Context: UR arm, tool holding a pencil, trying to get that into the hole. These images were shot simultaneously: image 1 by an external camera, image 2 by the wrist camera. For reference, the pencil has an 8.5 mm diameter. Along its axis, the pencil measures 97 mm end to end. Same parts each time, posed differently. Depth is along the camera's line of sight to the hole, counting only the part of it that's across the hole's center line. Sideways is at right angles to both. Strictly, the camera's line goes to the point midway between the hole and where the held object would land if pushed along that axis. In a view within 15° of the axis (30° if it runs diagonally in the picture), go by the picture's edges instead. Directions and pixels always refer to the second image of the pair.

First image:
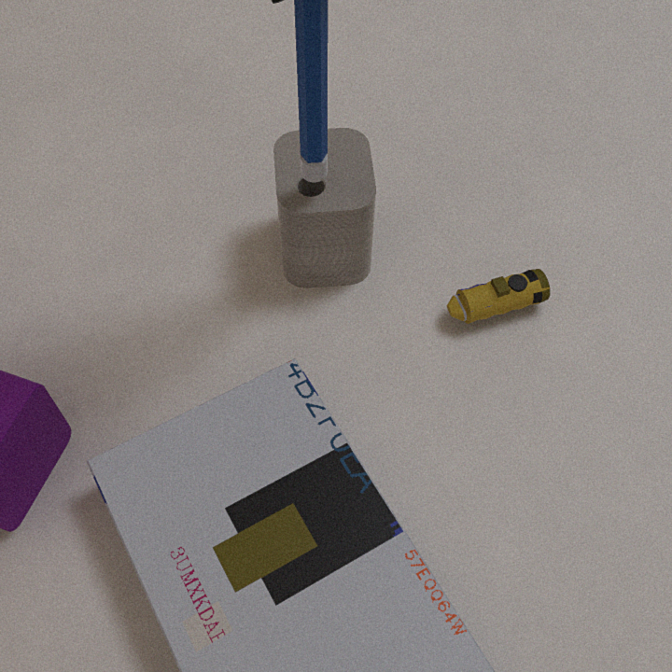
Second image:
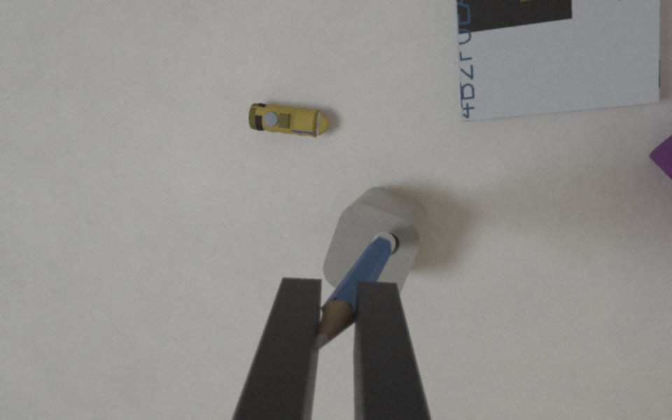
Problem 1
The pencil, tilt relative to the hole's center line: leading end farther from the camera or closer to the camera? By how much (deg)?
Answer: farther, 3 degrees
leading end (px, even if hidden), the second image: [384, 242]
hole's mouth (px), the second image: [387, 244]
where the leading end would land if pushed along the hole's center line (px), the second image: [387, 236]

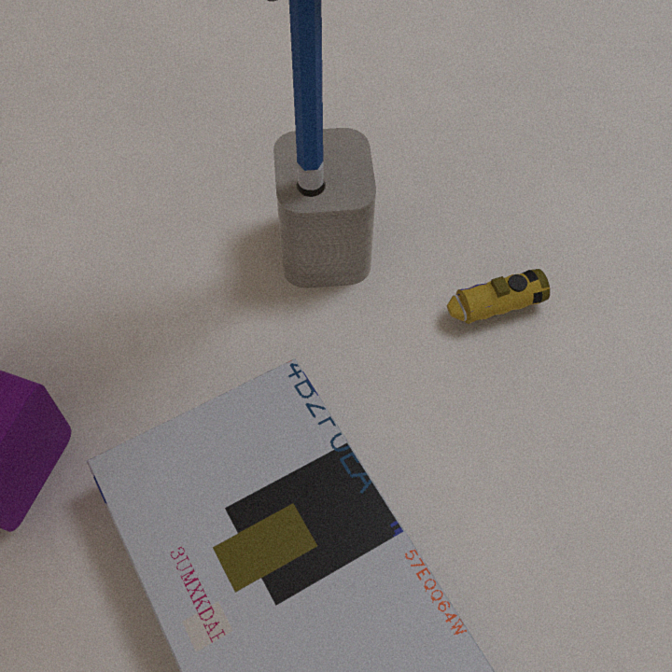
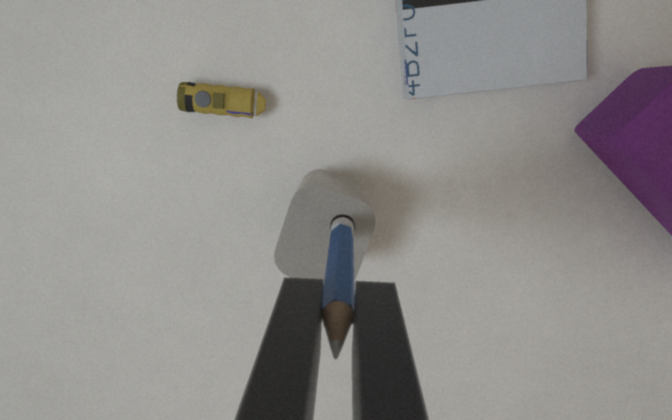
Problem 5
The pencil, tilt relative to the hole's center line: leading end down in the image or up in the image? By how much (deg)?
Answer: 0 degrees
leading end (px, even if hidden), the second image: [342, 227]
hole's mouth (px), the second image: [342, 226]
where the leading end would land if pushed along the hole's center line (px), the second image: [342, 226]

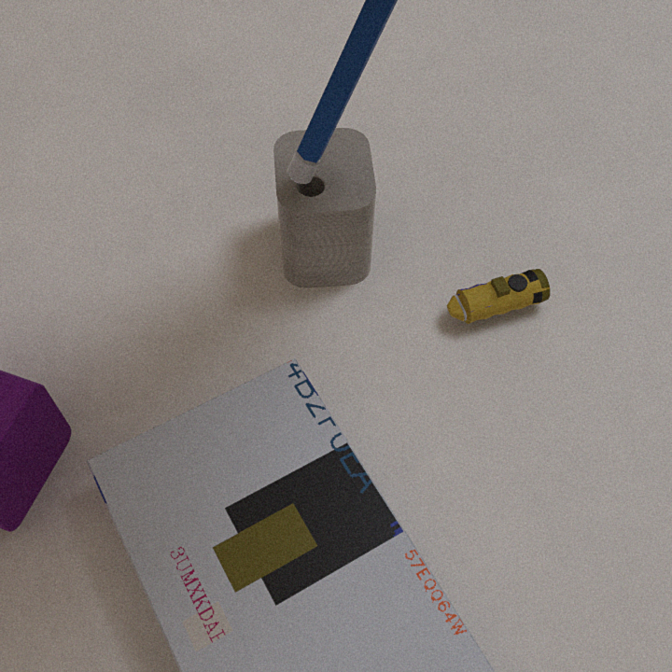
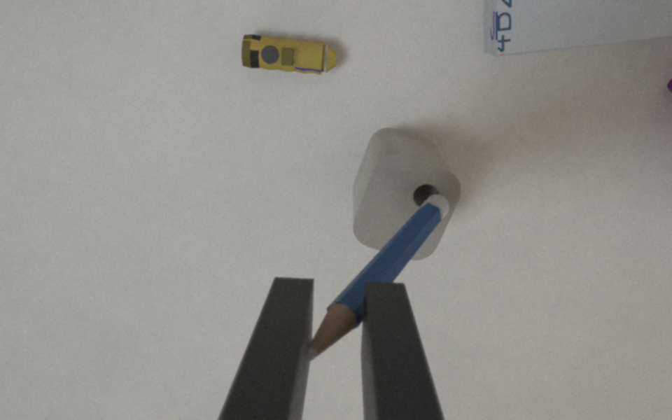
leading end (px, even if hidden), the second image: [438, 204]
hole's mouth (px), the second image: [426, 196]
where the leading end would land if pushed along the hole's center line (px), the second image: [436, 200]
